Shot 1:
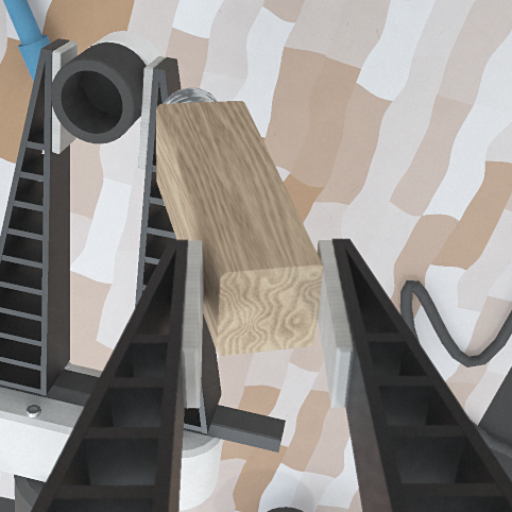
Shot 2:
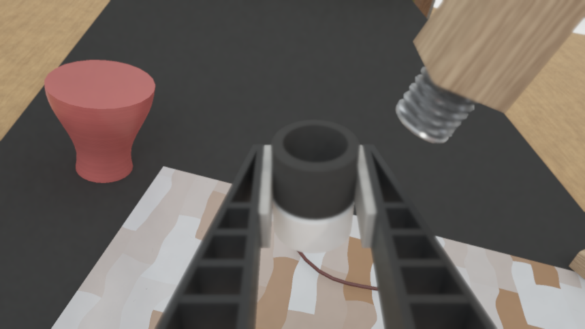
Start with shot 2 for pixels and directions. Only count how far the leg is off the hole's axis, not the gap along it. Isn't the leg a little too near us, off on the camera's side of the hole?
No
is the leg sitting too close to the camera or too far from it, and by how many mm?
too far from the camera, 7.5 mm
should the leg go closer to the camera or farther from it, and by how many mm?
closer to the camera, 7.5 mm
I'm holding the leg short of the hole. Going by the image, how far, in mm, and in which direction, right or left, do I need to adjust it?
25.9 mm, left
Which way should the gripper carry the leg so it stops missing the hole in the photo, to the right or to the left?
It should carry it to the left.
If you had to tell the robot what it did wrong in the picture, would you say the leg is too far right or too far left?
I'd say it's too far right.
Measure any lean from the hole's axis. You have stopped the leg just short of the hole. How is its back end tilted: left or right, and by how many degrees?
Right, 25°
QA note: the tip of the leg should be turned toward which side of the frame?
Right
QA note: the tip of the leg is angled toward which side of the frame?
Left
